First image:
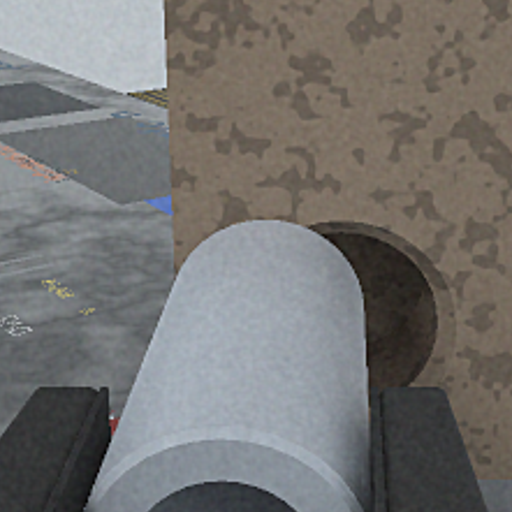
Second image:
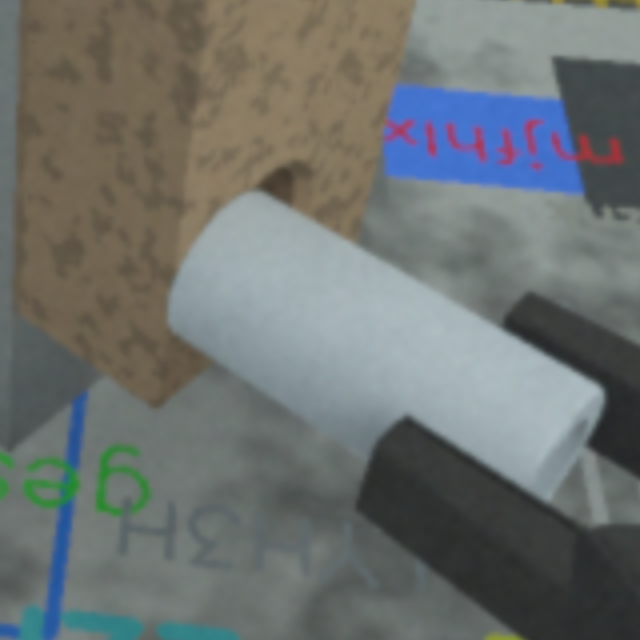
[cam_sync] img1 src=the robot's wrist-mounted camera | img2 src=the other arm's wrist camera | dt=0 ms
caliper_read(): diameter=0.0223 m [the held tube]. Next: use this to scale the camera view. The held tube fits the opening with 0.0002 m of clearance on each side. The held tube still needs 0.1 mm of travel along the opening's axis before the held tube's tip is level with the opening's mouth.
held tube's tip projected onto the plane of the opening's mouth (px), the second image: (220, 263)
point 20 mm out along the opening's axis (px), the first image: (340, 411)
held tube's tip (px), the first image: (267, 311)
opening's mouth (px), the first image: (341, 330)
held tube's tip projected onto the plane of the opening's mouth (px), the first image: (267, 311)
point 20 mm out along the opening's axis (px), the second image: (378, 319)
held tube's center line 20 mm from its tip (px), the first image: (254, 390)
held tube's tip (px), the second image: (221, 264)
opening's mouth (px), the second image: (256, 245)

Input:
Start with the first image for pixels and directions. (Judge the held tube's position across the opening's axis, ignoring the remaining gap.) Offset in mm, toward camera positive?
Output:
1.6 mm

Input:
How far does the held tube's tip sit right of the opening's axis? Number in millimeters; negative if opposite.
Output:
-8.7

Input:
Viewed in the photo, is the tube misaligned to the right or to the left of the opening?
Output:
Left
